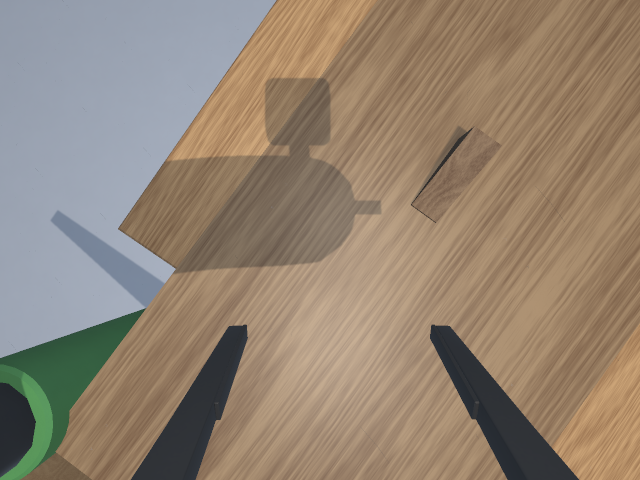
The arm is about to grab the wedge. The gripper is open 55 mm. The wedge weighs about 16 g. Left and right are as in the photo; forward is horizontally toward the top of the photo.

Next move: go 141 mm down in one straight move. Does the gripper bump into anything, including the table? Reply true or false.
false
